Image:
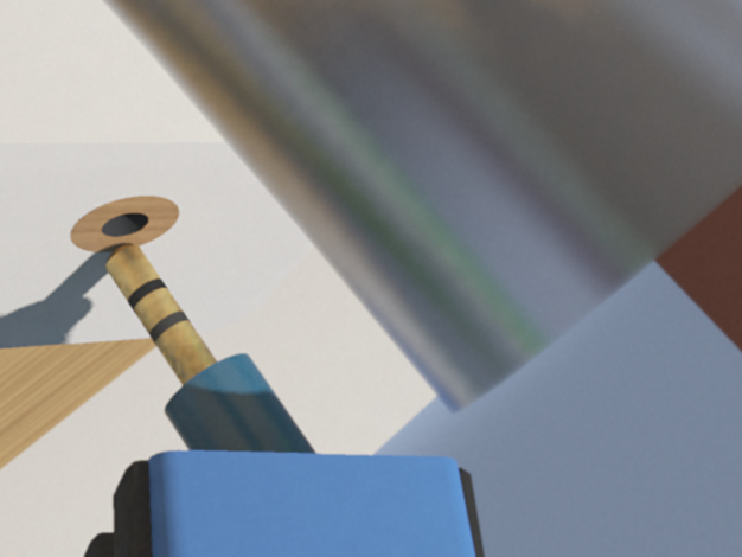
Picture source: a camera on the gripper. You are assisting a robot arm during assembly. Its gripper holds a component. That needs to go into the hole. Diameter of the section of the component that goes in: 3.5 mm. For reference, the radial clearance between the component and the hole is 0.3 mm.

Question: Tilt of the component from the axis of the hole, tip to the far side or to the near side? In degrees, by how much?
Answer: near side, 2 degrees
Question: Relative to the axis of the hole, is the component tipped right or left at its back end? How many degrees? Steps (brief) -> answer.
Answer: Tip at (119,253)
10 mm back along its center line: (181,346)
If it were straight, that would be at (147,359)
The difference has a component of 36.3 px right
At about 12.05 px/mm, that's 36.3 / 12.05 = 3.0 mm
Its back end leans asin(3.0 / 10) = 17° that way, so its tip points left
=> right, 17 degrees
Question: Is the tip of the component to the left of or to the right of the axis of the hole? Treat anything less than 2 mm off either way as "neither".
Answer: neither
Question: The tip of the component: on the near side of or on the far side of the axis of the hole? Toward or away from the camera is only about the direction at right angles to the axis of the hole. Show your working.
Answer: Tip at (119,253), hole at (125,224)
Gap along the axis ≈ 0.5 mm
Pushed straight in, it lands at (118,248)
Its miss has a component of 21.2 px to the far side
Scale that way ≈ 5.18 px/mm
Offset = 21.2 / 5.18 = 4.1 mm
=> far side
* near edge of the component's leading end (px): (118,248)
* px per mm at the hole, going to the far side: 5.3
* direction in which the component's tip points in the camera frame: [-0.54, -0.73, 0.42]
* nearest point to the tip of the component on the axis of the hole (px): (126,229)
